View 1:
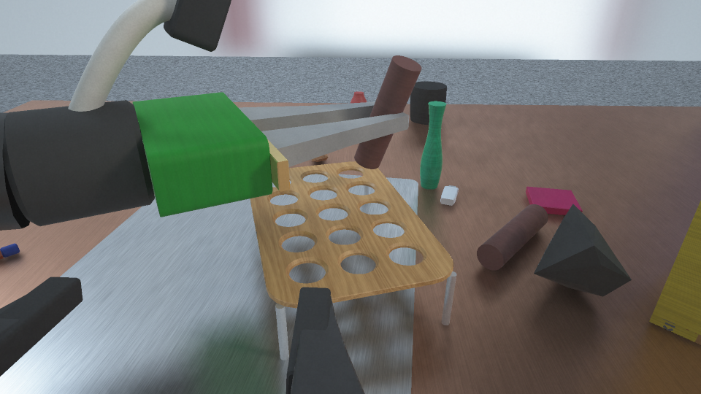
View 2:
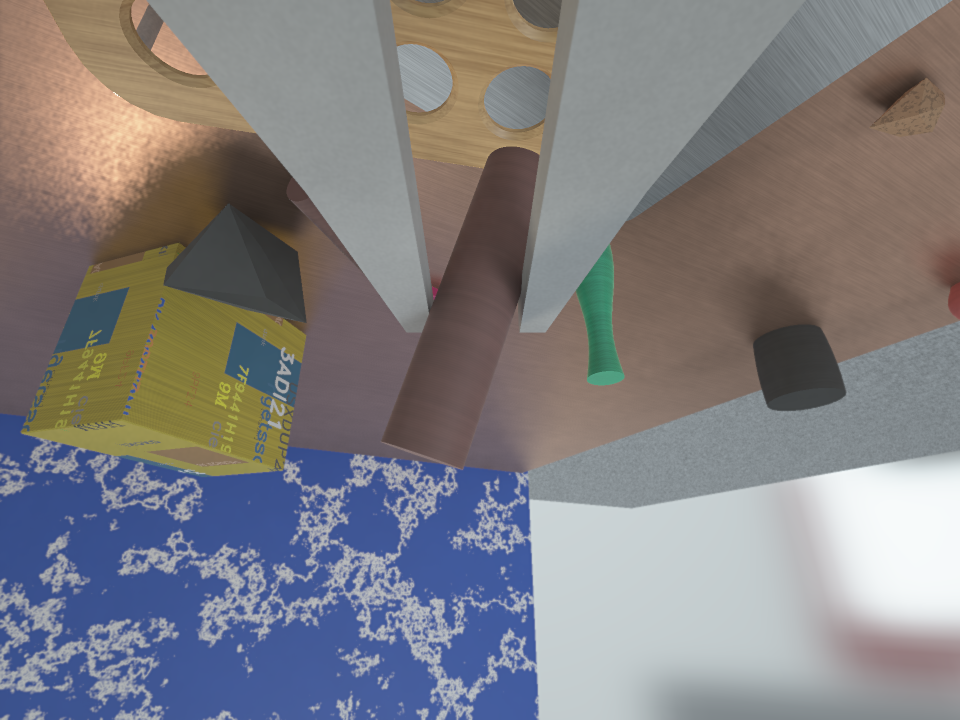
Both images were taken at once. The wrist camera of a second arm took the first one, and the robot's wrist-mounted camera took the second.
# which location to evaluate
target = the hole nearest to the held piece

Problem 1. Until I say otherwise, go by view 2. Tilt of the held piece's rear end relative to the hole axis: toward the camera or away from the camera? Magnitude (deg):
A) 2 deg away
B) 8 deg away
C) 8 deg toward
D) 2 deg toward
B

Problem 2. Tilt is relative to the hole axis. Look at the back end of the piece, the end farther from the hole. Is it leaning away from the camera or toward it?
Away

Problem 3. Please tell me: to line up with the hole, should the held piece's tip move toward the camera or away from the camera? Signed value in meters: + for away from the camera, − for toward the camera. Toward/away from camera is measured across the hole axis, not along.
-0.0041

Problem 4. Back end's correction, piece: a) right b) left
a

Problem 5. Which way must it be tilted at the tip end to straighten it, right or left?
left
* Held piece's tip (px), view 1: (367, 160)
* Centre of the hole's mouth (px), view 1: (361, 187)
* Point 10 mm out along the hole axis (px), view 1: (361, 176)
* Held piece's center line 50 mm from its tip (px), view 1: (390, 104)
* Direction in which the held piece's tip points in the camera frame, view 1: [-0.30, 0.73, 0.61]
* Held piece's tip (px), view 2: (521, 173)
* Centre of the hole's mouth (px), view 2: (520, 105)
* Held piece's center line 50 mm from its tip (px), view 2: (463, 336)
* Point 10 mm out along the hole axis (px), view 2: (521, 129)
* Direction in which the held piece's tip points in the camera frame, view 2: [0.31, -0.92, 0.24]
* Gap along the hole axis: 0.0224 m
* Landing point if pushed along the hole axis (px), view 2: (518, 117)
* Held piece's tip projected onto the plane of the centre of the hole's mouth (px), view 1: (366, 186)

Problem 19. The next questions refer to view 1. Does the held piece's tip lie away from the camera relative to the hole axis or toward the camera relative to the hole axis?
Away

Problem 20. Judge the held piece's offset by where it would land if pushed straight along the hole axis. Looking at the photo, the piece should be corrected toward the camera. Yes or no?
Yes
